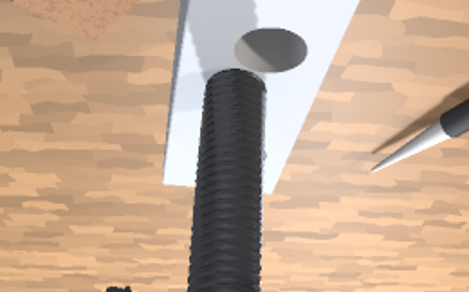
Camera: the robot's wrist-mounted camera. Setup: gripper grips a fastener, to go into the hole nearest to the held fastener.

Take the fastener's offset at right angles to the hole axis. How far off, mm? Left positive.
8.3 mm
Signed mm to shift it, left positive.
-8.3 mm
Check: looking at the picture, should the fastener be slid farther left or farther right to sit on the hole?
Farther right
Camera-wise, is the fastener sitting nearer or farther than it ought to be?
farther
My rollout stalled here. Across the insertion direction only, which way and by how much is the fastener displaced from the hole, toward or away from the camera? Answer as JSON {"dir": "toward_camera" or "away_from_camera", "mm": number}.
{"dir": "away_from_camera", "mm": 14.3}
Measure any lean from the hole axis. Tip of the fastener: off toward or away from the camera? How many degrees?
Away, 7°
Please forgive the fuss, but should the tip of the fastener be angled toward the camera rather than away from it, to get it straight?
Yes
